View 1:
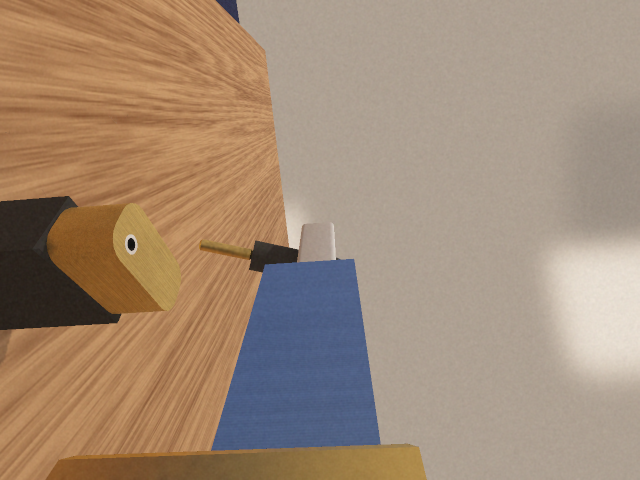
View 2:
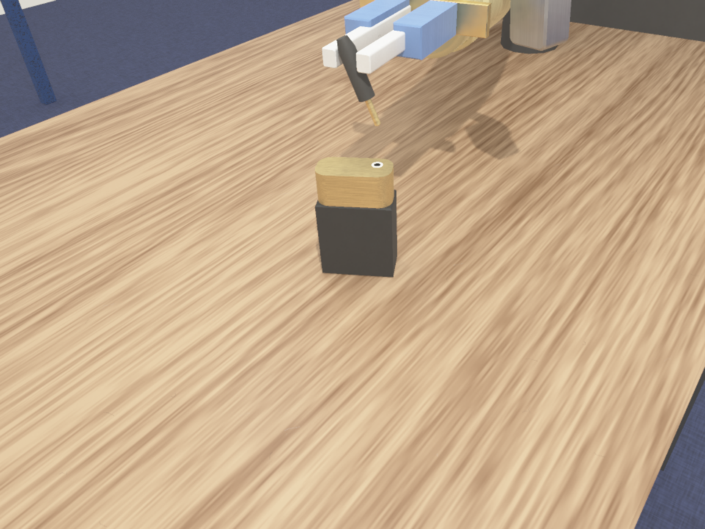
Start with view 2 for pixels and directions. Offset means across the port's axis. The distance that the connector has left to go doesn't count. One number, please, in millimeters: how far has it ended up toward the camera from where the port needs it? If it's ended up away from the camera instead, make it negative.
-3 mm
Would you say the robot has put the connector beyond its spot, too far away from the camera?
Yes
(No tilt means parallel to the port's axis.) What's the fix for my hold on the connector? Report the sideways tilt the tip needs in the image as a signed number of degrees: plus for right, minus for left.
-19.9°
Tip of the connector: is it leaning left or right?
Right.
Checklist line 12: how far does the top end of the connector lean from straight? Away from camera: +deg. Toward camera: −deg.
7.1°
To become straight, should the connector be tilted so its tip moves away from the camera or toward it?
It should be tilted so its tip moves away from the camera.
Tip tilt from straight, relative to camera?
7.1° toward the camera.
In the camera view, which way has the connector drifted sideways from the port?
To the right
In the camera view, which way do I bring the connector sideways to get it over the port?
To the left
